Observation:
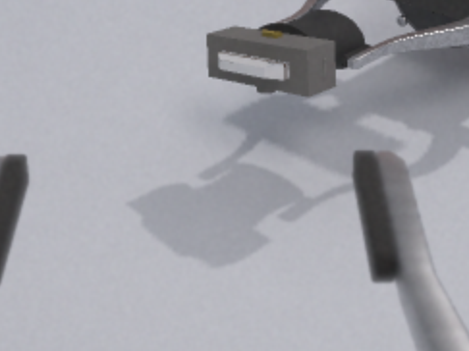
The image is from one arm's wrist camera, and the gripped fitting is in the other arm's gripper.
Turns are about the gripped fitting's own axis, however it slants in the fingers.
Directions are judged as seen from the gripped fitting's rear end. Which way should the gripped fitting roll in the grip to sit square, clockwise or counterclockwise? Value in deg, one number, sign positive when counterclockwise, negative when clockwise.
+10
